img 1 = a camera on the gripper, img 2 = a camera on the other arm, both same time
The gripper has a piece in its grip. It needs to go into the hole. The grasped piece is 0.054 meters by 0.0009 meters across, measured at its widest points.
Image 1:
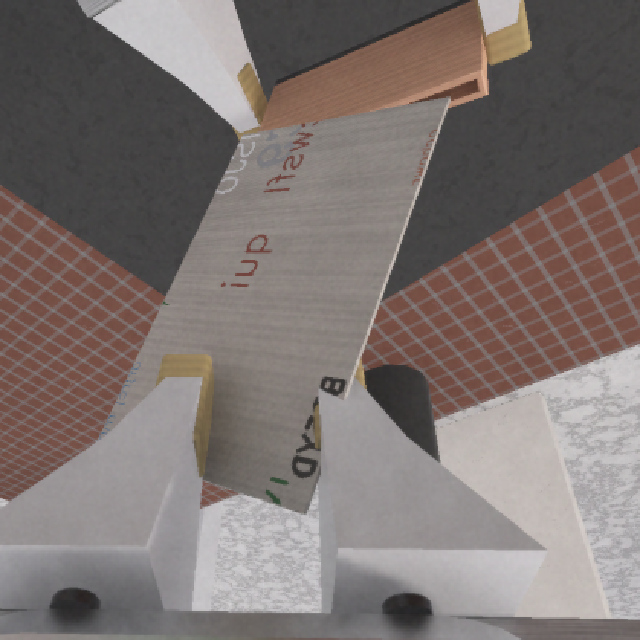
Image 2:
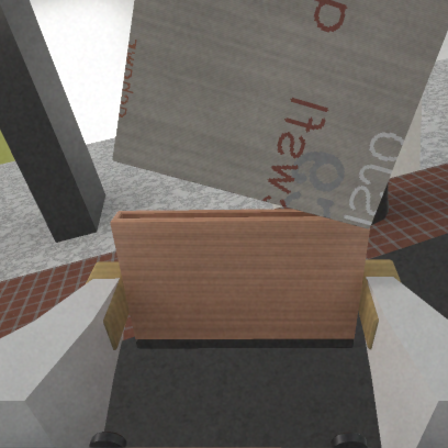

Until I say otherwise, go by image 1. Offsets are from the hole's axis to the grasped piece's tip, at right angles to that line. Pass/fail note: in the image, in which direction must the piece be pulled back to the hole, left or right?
Right
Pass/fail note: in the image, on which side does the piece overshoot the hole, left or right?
Left
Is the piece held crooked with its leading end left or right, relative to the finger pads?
right
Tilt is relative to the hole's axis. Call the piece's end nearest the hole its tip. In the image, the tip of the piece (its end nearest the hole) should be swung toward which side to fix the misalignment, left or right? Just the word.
left
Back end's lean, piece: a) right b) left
b
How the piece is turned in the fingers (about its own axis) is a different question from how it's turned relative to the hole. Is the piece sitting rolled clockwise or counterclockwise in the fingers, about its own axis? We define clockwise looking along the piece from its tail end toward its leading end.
counterclockwise
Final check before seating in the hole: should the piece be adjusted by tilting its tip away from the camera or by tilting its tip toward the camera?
It should be adjusted by tilting its tip 16° away from the camera.
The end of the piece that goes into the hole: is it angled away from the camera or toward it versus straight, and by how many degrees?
Toward the camera, 16°
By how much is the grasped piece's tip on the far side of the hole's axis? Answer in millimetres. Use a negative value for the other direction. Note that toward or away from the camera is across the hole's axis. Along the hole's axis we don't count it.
-6.2
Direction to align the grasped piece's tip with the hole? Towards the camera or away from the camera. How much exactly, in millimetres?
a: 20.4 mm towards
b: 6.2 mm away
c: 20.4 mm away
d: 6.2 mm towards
b
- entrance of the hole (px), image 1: (357, 128)
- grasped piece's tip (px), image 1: (333, 119)
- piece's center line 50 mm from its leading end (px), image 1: (254, 307)
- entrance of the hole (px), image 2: (240, 214)
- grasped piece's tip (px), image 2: (244, 195)
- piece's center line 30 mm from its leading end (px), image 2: (287, 34)
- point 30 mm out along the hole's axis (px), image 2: (234, 72)
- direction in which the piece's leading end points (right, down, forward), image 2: [-0.26, 0.89, 0.37]
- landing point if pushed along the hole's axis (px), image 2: (245, 230)
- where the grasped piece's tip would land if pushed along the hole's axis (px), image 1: (338, 100)
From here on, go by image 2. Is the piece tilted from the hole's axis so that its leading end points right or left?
left
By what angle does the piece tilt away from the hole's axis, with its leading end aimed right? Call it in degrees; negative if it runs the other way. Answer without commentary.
-16
